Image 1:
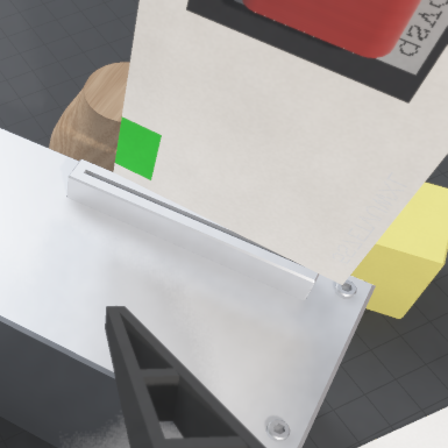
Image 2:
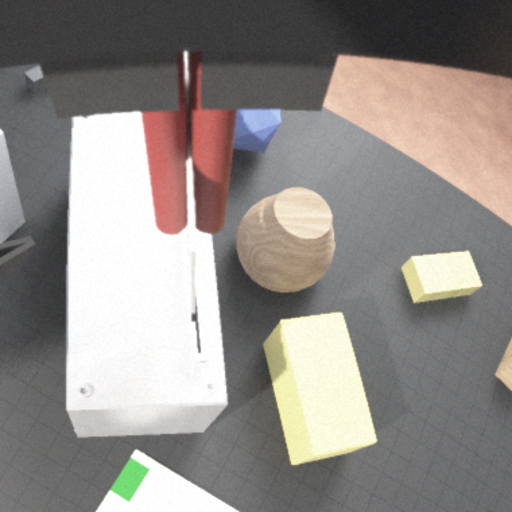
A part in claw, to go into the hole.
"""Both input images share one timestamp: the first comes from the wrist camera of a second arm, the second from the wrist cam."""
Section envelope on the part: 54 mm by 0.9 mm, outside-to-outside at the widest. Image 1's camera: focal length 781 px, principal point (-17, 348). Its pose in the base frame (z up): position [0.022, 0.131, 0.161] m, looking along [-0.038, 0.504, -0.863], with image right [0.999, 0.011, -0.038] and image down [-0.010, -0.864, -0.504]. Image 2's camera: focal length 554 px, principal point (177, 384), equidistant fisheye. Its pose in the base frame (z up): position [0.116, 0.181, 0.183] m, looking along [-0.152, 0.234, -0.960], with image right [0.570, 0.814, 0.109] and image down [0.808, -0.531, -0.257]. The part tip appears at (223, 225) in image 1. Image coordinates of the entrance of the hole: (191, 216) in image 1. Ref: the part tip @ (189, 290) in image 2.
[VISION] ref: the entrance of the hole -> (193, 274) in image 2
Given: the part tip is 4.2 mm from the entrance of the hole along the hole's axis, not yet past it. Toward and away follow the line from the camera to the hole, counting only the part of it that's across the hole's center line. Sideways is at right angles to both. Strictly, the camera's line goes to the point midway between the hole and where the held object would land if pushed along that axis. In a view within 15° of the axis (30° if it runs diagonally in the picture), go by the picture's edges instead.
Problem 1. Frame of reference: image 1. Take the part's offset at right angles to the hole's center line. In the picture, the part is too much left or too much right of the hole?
Too much right
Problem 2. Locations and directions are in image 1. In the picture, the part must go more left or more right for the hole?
More left
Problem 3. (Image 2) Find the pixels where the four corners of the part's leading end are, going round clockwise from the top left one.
(185, 218), (187, 218), (193, 370), (190, 370)
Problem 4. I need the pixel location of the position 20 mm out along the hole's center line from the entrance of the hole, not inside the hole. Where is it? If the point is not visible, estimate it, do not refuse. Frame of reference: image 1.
(210, 152)
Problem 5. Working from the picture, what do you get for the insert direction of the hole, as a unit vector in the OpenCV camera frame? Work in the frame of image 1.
[0.04, 0.50, 0.86]
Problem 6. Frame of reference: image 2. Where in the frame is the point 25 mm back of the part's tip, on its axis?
(188, 256)
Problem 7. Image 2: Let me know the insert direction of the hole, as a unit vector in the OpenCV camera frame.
[-0.11, 0.26, 0.96]
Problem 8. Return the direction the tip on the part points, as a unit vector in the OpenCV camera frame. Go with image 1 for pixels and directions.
[0.07, 0.37, 0.92]
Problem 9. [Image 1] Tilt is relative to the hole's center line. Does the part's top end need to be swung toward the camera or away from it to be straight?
The top end needs to be swung away from the camera.
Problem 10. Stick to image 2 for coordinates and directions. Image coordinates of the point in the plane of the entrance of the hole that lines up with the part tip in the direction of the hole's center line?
(187, 295)
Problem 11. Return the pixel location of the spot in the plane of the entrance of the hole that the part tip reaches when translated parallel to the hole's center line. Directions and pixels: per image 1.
(219, 237)
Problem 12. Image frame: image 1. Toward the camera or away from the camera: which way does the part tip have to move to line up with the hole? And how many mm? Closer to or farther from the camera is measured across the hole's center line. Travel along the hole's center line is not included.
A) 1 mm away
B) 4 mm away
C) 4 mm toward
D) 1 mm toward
B
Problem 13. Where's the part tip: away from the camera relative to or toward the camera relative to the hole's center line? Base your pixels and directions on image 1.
toward
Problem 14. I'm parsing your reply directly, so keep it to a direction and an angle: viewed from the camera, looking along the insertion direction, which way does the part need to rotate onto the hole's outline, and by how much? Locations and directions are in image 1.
counterclockwise 2°
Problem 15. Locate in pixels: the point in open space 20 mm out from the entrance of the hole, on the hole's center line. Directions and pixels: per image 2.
(202, 244)
